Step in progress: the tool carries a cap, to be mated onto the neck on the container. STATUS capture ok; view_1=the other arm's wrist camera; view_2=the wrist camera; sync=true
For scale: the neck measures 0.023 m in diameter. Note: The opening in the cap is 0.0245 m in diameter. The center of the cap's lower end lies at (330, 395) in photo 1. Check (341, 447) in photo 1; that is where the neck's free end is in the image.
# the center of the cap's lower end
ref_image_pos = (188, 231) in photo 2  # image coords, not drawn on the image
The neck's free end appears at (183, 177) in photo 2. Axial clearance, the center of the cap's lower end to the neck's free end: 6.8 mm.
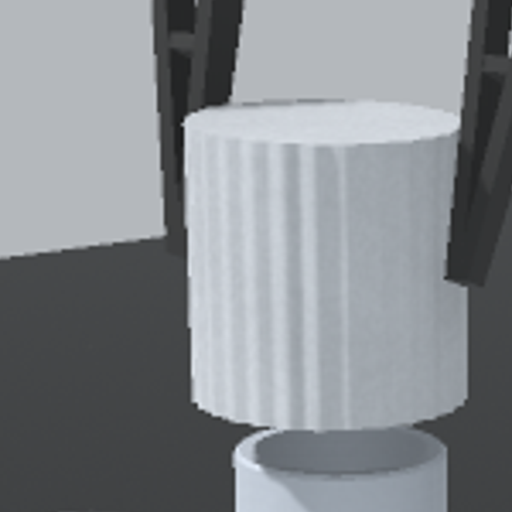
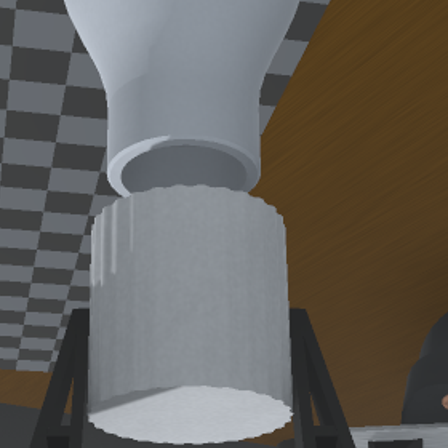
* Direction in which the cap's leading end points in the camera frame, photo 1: [-0.03, 0.94, 0.33]

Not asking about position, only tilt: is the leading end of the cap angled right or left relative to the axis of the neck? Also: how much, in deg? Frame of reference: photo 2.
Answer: 0.0°
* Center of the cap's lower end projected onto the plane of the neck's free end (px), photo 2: (187, 190)

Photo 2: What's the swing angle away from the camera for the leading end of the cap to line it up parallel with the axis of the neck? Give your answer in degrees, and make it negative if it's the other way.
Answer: 0.0
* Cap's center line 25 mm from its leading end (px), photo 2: (189, 389)
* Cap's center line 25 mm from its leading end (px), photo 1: (326, 161)
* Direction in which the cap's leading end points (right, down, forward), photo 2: [0.00, -0.94, 0.34]

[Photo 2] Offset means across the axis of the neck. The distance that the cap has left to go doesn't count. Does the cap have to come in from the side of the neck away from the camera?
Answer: Yes

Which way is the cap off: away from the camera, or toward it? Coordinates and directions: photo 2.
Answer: away
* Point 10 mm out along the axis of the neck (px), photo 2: (184, 238)
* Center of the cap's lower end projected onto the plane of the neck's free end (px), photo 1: (331, 457)
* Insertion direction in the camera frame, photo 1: [-0.03, 0.94, 0.33]
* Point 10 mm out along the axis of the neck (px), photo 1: (339, 357)
